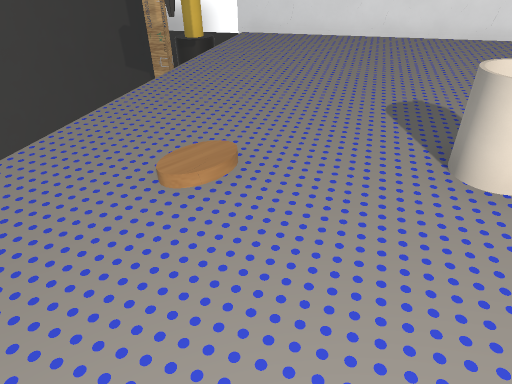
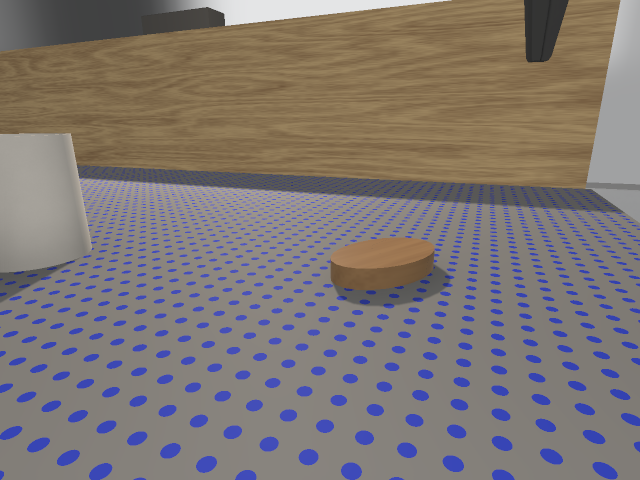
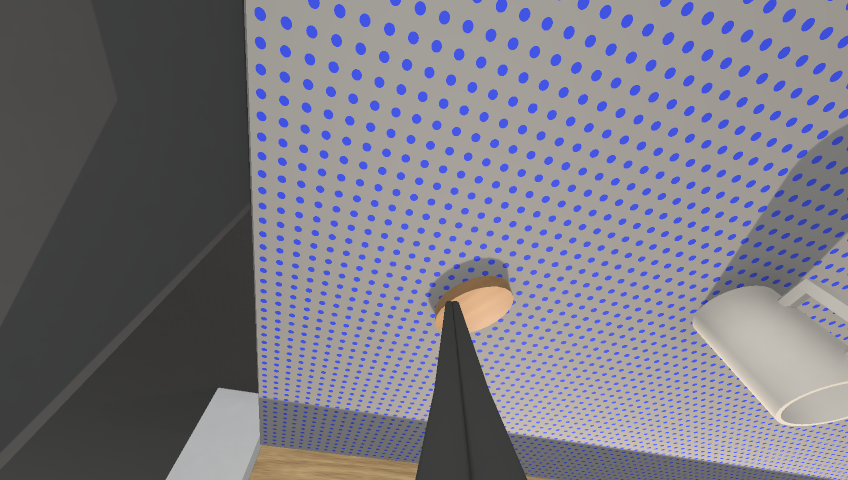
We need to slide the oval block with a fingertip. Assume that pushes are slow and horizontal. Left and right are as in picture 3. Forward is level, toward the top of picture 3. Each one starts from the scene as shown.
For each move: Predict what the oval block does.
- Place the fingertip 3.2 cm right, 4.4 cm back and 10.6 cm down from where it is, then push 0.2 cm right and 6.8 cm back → It slides along with almost no turn.
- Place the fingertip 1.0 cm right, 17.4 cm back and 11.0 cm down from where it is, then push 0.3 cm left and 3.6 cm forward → It slides, and turns clockwise by about 15° (seen from above).
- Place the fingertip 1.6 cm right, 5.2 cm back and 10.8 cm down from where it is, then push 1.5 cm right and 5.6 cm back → It slides along with almost no turn.
